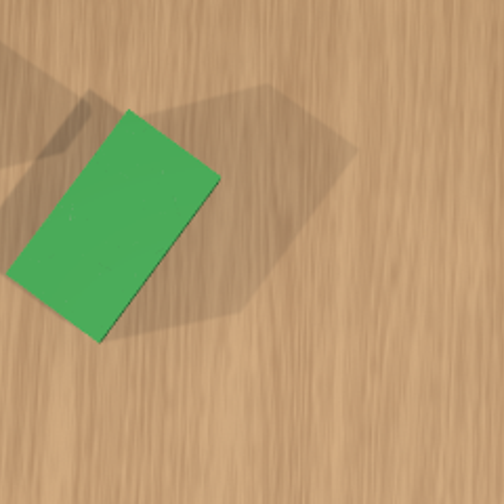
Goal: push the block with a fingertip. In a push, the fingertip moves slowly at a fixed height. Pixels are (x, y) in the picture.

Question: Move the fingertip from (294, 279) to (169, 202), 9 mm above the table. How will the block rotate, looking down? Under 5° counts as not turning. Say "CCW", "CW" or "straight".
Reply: CCW
